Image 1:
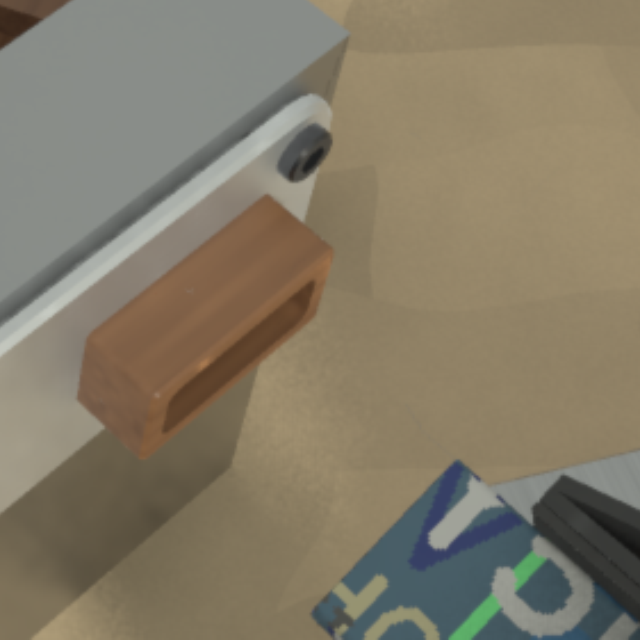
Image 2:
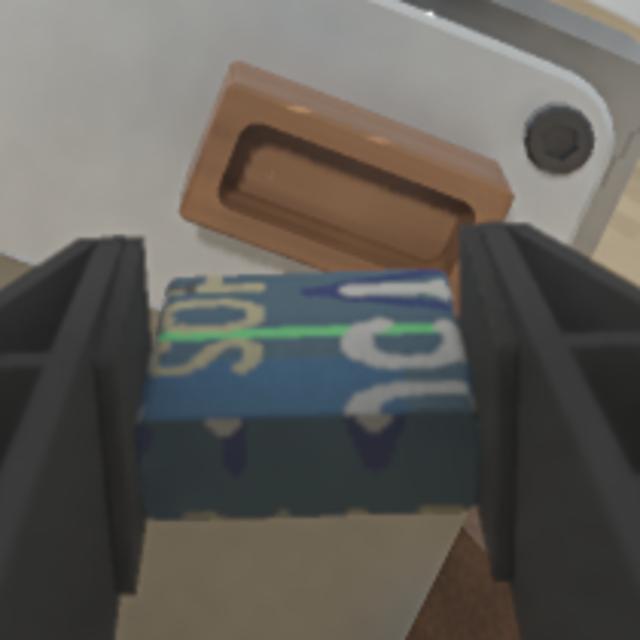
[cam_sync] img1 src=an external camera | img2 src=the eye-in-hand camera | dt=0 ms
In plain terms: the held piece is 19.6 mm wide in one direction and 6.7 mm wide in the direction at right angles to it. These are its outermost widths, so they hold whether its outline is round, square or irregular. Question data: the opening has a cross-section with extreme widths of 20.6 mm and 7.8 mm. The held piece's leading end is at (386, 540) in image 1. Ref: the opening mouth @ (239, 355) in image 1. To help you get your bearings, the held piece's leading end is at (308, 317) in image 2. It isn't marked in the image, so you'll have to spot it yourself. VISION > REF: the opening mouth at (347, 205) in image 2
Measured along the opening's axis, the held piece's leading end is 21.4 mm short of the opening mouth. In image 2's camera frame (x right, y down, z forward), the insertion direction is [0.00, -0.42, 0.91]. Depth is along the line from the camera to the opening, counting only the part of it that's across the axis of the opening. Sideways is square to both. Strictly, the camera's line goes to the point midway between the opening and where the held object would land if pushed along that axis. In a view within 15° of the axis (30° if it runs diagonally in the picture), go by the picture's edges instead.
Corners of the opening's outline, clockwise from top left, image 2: (246, 117), (481, 207), (444, 290), (211, 203)
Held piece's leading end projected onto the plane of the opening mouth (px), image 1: (216, 387)

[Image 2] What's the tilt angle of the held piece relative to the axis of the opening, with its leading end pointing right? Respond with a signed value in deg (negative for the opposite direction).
1

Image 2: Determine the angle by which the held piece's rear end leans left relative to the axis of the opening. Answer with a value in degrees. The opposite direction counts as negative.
1
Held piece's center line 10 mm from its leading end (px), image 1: (469, 618)

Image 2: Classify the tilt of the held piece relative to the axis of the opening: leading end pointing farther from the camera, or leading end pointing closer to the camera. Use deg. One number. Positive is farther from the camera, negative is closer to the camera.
-1
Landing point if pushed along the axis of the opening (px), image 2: (302, 224)
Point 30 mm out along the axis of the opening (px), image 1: (485, 572)

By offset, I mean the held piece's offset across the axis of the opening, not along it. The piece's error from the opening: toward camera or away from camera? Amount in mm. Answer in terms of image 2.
Away from camera, 1.3 mm.

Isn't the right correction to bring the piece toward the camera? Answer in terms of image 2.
Yes
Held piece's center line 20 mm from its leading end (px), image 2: (308, 442)
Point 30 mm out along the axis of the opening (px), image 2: (366, 339)

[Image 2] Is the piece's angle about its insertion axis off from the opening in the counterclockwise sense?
Yes.

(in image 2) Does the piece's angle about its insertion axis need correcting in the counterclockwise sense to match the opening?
No.
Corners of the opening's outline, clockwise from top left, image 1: (169, 396), (318, 274), (305, 317), (160, 438)

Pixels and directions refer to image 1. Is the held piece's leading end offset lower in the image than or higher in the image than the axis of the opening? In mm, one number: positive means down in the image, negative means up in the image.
3.8
